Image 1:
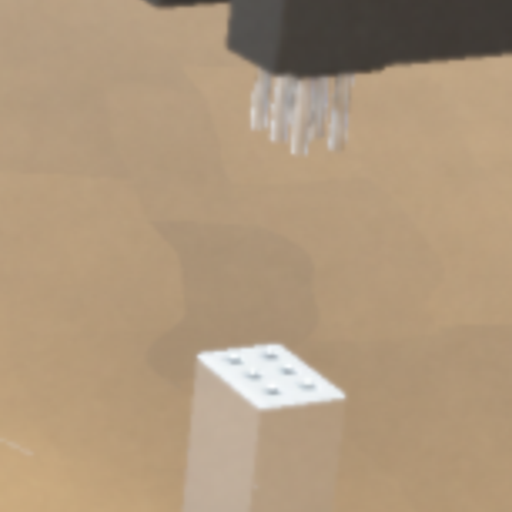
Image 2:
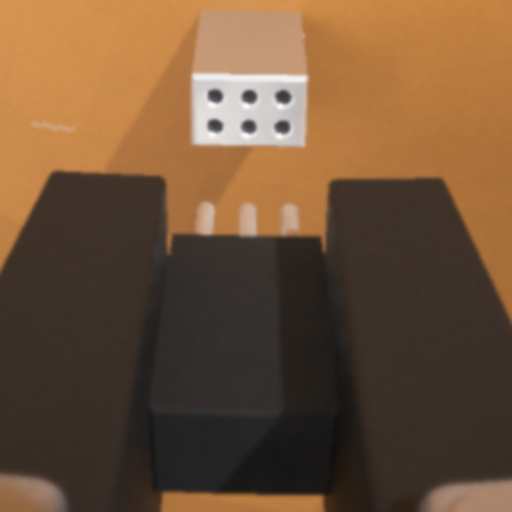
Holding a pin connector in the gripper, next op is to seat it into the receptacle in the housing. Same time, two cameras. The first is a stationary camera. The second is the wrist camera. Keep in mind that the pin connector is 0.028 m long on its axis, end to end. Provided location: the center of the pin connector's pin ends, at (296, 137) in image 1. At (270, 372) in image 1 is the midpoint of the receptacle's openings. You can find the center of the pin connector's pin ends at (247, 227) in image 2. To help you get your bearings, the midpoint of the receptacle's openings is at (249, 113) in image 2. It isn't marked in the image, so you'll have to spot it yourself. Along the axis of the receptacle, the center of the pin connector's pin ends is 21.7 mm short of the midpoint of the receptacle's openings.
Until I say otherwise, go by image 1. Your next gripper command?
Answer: It's lined up and straight, so push it straight in.
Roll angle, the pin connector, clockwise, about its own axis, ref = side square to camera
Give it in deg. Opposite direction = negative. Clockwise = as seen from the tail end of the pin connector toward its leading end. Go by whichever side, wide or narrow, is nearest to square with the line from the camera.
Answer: -31
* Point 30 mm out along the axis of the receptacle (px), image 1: (306, 42)
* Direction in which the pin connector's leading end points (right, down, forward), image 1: [0.00, 0.90, 0.43]
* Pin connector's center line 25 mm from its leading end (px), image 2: (243, 428)
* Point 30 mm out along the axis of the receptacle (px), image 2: (246, 282)
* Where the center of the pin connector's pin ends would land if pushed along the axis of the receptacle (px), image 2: (249, 114)
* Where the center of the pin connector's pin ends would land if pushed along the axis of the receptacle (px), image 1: (271, 372)
